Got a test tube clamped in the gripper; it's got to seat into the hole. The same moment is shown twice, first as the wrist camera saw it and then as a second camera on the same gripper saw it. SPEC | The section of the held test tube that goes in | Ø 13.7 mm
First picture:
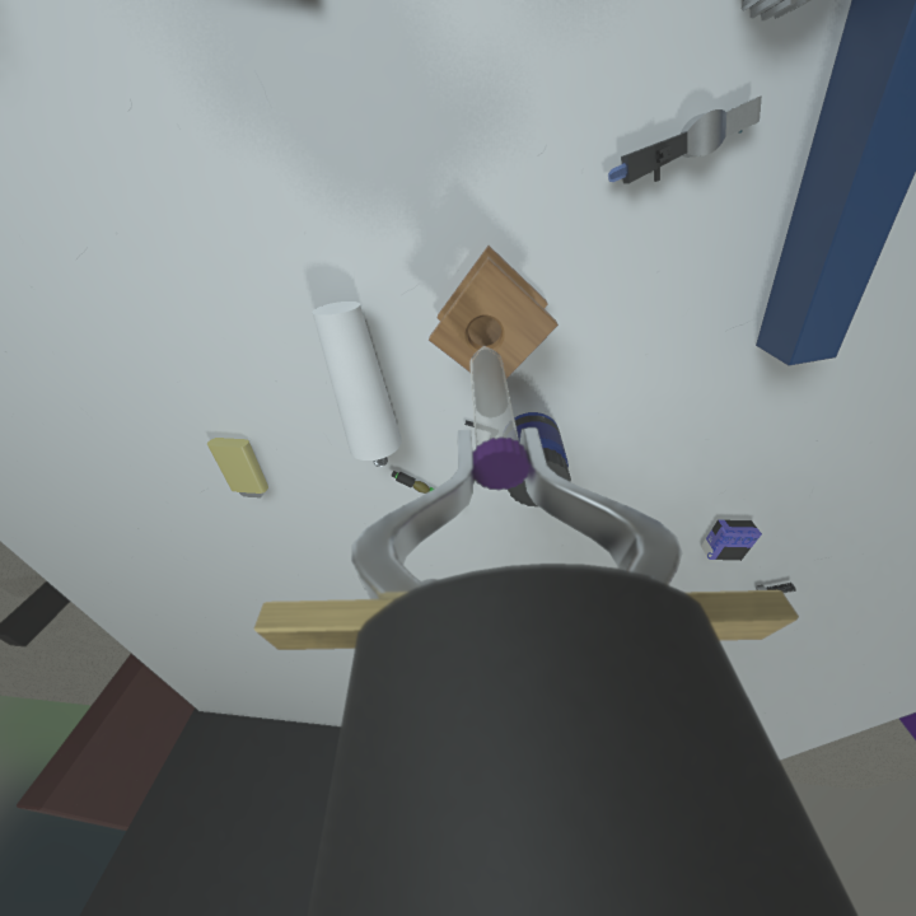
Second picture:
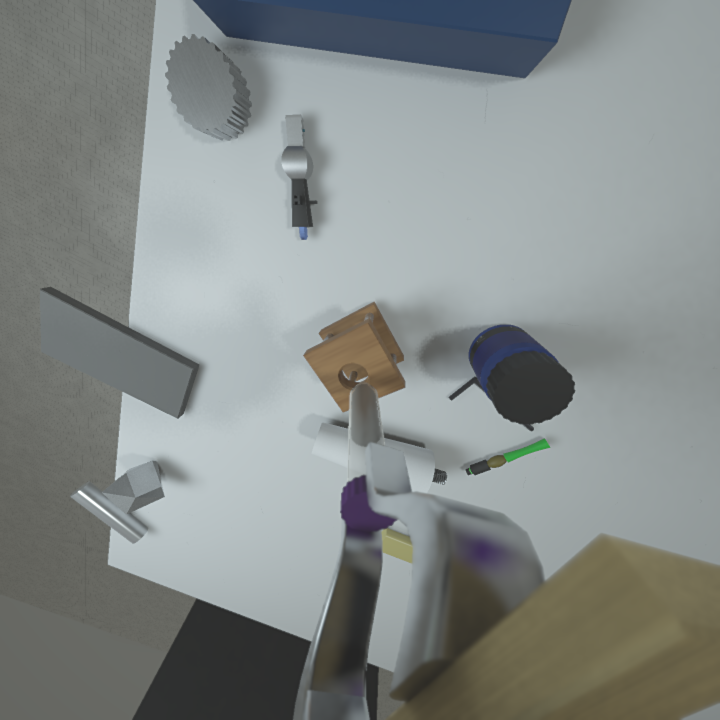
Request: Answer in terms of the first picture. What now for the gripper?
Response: Tilt the test tube's back end 5 degrees to the left and 7 degrees nearer to the camera, pivoting on its tip. Move the test tube 5.5 mm nearer to the camera. Then guide it straight in.

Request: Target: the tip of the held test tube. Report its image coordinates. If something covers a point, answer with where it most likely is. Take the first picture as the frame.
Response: x=484, y=349

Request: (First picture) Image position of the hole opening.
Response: x=484, y=335

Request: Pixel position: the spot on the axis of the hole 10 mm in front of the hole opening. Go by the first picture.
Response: x=484, y=343

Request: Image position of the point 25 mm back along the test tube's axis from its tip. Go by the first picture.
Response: x=488, y=381

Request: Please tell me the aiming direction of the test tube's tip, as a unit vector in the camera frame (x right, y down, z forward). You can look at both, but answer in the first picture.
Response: [-0.01, -0.71, 0.71]

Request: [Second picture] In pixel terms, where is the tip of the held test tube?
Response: x=363, y=383

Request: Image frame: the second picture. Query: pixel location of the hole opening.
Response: x=354, y=377

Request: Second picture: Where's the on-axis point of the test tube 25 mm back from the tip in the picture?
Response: x=364, y=411

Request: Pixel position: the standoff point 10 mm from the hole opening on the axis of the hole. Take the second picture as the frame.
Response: x=351, y=387

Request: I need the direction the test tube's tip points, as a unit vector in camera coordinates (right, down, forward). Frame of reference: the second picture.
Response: [-0.02, -0.42, 0.91]

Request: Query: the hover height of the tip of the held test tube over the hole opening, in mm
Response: 2.6 mm

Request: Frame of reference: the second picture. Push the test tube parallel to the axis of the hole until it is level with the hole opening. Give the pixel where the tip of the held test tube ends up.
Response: x=363, y=381

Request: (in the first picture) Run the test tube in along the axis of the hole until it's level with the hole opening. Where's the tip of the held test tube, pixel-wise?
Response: x=484, y=347

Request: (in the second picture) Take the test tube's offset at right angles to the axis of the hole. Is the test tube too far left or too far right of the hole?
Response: right
